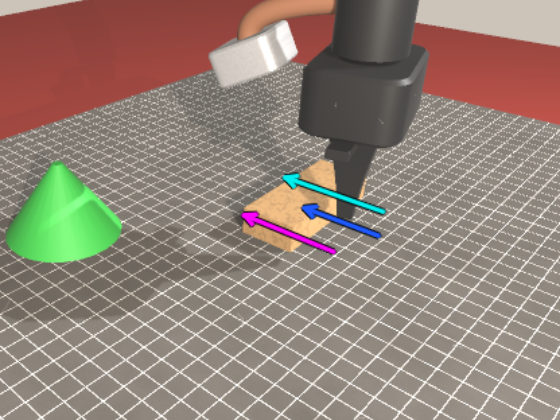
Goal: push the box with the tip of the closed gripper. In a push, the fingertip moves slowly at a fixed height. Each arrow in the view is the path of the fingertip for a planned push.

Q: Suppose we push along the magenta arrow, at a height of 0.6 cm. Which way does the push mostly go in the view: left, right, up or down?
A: left

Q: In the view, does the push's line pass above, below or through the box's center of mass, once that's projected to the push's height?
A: Below it

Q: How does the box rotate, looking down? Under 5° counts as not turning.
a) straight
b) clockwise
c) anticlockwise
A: b
